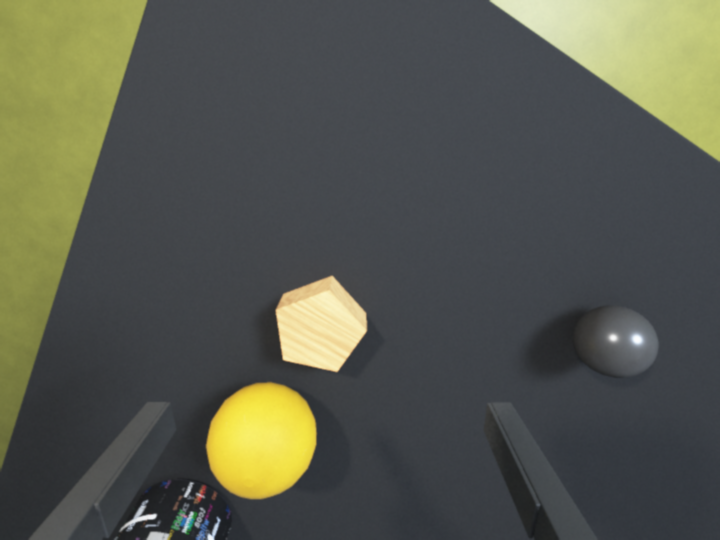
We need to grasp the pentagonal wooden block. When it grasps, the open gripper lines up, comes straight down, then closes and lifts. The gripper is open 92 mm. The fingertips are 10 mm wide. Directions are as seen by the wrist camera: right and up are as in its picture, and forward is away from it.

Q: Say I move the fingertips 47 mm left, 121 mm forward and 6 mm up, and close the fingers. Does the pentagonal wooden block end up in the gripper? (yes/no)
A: no
